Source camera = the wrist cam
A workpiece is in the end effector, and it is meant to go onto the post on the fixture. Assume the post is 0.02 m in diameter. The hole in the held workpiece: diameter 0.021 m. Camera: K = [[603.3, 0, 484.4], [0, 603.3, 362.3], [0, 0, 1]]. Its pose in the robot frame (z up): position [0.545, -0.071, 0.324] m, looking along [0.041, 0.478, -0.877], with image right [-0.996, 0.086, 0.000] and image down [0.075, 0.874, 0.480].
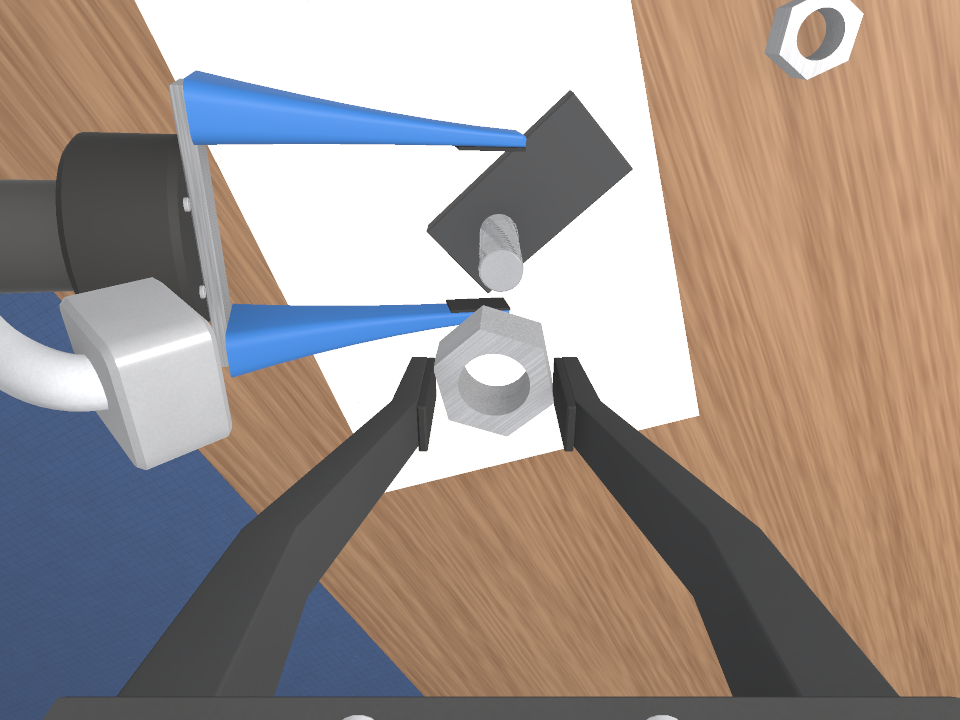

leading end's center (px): (496, 357)
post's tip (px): (501, 271)
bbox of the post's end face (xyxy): [480, 251, 521, 290]
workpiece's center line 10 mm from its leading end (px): (494, 373)
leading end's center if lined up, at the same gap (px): (507, 361)
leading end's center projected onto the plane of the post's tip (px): (493, 268)
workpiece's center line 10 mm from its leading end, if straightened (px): (496, 373)
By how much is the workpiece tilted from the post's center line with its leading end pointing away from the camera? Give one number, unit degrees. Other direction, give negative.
-0.2
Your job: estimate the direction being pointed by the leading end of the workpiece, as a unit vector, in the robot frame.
[-0.05, 0.00, -1.00]
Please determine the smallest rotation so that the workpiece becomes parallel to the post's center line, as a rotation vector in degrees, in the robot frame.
[0, -3, 0]
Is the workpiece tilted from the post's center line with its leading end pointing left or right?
right
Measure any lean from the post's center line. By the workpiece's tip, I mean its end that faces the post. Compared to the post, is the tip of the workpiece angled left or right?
Right.
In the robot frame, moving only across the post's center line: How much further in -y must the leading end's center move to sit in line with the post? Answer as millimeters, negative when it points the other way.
-1.7
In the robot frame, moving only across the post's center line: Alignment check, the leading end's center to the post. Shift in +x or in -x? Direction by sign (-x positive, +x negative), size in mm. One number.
3.4
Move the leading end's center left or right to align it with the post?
right
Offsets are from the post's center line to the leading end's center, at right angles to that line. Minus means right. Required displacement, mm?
-3.5 mm
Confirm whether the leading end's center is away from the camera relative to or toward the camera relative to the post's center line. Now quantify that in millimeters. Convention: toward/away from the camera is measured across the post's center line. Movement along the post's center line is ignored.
toward, 1.6 mm
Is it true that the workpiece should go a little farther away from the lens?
Yes
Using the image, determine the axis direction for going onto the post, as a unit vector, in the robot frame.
[0.00, 0.00, -1.00]
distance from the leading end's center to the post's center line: 3.9 mm
